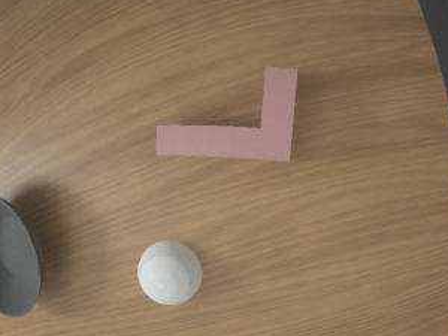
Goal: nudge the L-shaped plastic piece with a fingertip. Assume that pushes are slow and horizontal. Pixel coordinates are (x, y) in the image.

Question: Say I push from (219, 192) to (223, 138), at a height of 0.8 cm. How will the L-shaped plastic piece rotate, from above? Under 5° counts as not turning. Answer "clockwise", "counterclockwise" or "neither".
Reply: clockwise

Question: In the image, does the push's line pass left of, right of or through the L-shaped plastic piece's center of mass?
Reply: Left of it
